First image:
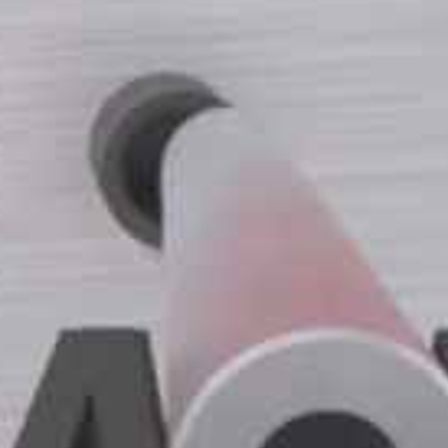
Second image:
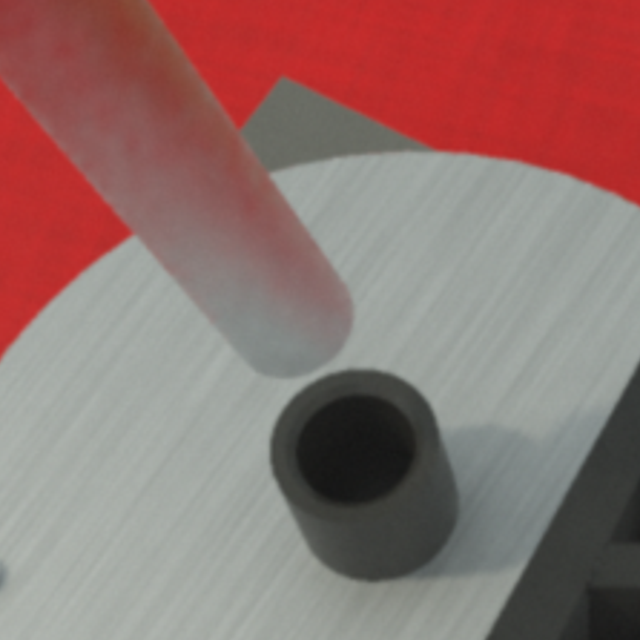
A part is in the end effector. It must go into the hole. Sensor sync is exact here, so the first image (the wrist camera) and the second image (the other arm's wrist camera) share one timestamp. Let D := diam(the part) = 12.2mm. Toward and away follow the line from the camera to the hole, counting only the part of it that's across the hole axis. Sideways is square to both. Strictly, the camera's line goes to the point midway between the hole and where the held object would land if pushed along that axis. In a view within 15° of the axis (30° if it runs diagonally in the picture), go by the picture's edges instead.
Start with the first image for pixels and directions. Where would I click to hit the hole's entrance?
(181, 172)

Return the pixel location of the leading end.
(224, 170)

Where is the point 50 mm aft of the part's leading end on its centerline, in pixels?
(246, 239)

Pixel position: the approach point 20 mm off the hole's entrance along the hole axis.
(207, 208)

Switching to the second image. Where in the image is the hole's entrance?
(354, 444)

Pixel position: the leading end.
(293, 320)

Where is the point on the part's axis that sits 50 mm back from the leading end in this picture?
(76, 41)

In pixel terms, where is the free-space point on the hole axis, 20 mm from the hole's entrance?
(319, 355)

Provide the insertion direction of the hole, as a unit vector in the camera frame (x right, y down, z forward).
[0.03, 0.43, 0.90]

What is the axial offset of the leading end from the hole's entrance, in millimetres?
21.0 mm

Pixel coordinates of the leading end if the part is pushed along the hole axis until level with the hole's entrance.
(331, 416)

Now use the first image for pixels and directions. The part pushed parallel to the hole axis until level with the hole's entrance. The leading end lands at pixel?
(195, 136)

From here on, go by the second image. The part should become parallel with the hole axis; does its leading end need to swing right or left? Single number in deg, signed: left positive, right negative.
+8

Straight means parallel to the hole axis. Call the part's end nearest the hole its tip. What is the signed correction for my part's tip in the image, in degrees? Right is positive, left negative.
-8°

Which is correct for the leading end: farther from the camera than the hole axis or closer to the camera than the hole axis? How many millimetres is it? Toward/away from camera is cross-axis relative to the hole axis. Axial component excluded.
Farther, 4.1 mm

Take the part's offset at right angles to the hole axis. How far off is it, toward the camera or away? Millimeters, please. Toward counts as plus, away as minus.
-4.1 mm

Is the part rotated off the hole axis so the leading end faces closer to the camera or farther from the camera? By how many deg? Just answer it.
0°

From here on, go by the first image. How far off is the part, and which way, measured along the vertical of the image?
4.0 mm toward the top

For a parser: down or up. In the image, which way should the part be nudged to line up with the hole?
down
